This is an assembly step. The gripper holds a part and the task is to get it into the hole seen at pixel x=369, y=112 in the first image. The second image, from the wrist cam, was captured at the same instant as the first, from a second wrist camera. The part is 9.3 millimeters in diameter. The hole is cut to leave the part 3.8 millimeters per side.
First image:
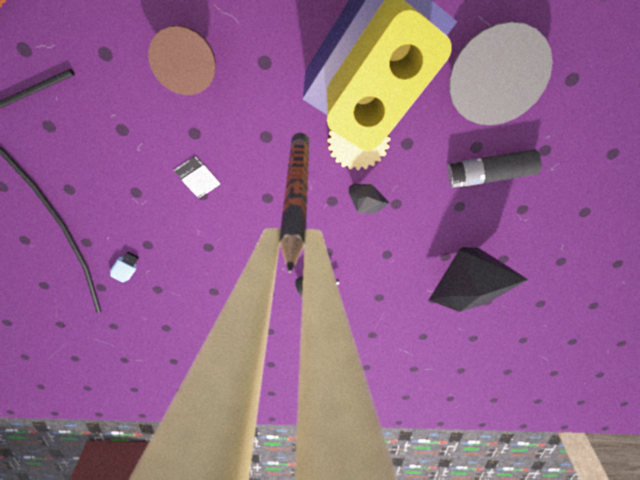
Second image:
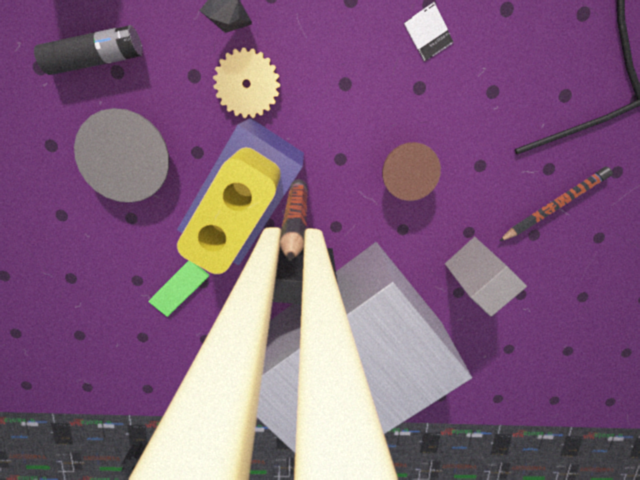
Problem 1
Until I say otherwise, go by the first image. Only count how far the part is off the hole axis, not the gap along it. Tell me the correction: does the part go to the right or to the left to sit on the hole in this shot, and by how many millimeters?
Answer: To the right, 36.5 millimeters
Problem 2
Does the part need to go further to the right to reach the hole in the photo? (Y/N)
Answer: Y
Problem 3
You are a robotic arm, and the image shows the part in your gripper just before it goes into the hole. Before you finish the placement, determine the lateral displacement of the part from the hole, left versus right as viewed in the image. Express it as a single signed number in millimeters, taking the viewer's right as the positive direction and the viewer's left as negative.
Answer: -36.5 mm
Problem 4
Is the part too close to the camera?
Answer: No.
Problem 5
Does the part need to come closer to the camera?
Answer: Yes.
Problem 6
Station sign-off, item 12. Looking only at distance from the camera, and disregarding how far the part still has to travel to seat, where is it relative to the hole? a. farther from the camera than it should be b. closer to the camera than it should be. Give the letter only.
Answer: a
